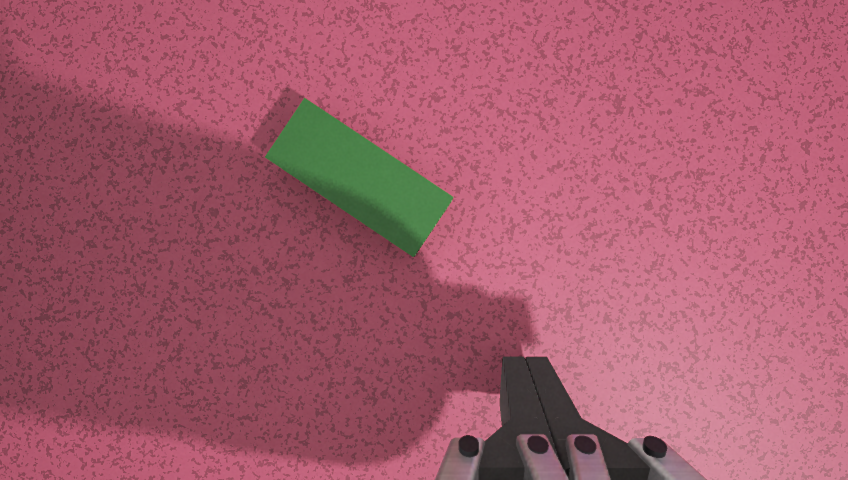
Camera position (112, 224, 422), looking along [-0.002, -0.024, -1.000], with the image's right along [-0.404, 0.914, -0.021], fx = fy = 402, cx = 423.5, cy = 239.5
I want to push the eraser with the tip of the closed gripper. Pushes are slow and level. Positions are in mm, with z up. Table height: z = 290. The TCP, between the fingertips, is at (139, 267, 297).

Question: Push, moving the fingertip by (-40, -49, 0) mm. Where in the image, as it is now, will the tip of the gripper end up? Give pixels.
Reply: (430, 200)

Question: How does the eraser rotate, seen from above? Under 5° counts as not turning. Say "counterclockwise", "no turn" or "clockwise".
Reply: counterclockwise
